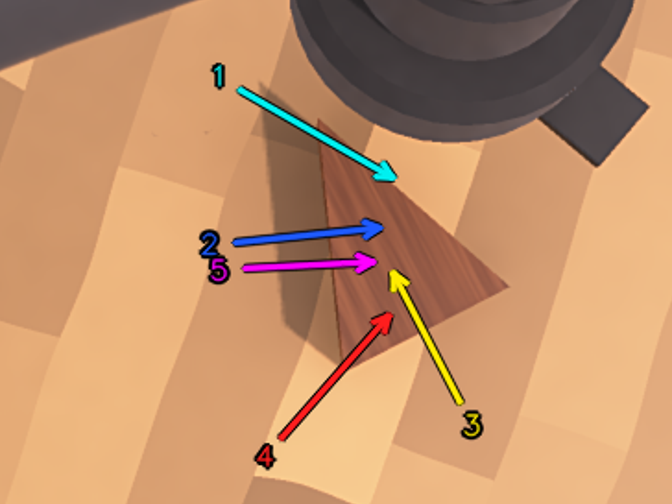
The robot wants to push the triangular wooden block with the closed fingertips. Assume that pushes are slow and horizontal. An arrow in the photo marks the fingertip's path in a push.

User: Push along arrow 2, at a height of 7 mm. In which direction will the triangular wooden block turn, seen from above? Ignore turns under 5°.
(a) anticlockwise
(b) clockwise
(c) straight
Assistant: b
